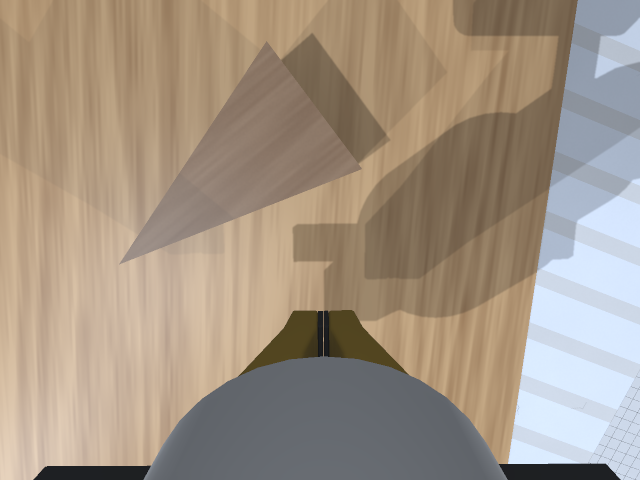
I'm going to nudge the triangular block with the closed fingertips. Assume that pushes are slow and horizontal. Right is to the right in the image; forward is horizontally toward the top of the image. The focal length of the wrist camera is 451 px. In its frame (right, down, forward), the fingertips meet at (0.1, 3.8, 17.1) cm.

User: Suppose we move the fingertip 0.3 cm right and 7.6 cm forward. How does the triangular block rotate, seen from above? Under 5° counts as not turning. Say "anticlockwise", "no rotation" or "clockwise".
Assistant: anticlockwise

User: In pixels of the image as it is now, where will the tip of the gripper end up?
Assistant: (333, 135)

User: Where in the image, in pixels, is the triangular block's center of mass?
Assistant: (254, 161)
